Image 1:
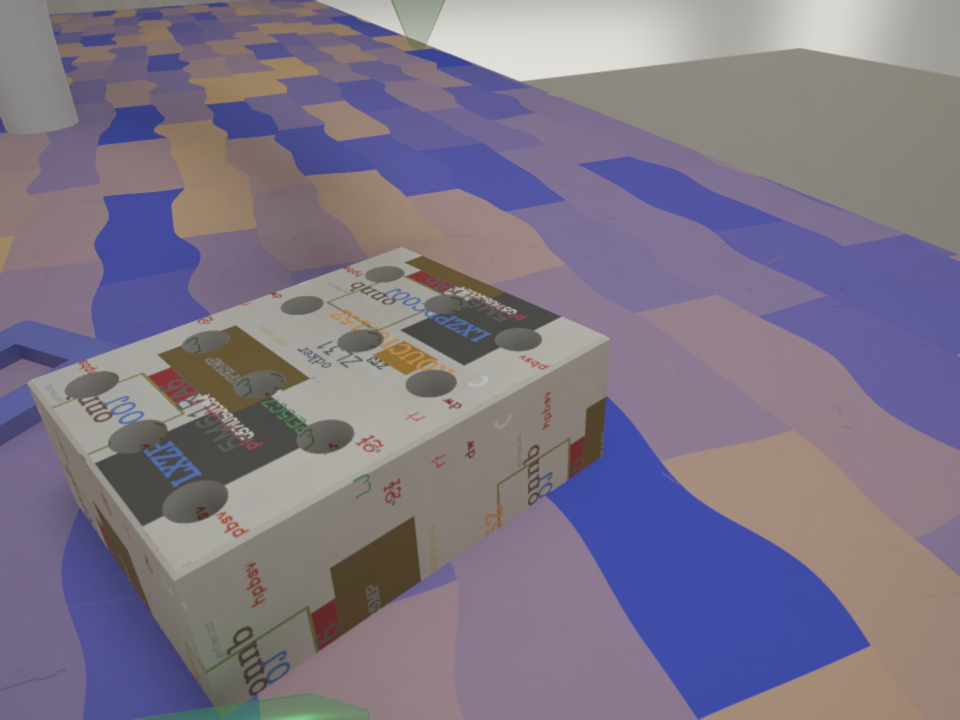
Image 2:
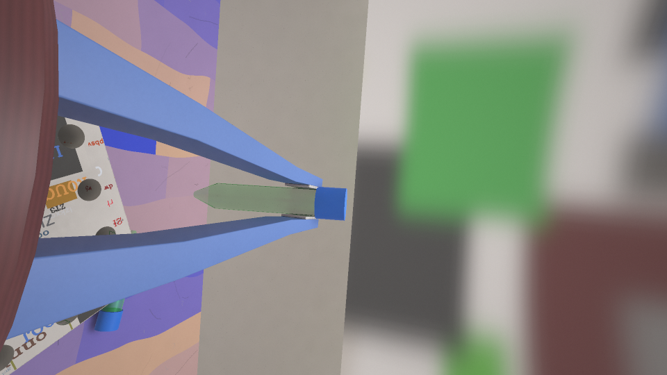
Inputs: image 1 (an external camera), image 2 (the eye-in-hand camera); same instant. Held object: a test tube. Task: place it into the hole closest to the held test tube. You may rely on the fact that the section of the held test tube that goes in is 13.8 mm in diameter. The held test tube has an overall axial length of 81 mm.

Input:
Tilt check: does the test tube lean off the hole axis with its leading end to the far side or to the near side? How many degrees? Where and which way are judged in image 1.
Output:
far side, 10 deg
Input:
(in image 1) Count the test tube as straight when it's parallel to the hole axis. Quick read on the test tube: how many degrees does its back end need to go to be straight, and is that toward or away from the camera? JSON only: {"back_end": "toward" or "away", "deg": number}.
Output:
{"back_end": "away", "deg": 10}
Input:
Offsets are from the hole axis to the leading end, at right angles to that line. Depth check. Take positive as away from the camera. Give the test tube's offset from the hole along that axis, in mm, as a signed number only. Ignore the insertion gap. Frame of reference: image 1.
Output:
+5.8
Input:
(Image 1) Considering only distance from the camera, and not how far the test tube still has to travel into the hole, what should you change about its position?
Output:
Move it closer to the camera
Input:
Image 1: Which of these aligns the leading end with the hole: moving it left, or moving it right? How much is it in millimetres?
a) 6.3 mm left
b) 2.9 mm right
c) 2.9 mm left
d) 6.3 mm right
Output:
c
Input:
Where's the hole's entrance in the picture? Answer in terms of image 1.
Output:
(431, 383)
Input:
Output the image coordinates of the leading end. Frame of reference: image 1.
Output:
(417, 46)
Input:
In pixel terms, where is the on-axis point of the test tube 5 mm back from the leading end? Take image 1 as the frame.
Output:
(417, 23)
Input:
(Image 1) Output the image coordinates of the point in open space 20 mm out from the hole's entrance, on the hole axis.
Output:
(426, 319)
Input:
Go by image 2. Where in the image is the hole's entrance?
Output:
(89, 189)
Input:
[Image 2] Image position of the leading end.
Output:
(195, 194)
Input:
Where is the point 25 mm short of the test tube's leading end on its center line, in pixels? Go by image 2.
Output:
(239, 197)
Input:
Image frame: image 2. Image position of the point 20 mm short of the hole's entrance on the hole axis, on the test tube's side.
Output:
(113, 192)
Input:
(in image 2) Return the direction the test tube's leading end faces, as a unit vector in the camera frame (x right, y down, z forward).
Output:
[-0.99, -0.06, 0.11]
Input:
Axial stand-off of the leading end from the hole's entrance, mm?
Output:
85.9 mm
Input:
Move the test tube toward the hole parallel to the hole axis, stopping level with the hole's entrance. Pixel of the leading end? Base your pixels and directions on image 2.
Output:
(82, 182)
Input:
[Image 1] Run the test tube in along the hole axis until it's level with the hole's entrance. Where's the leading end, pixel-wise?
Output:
(440, 371)
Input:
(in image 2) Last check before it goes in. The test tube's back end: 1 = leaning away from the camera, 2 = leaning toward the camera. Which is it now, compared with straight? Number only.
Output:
1
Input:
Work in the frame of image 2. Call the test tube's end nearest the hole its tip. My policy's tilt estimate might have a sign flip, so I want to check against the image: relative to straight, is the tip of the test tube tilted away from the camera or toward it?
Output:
The tip is tilted toward the camera.
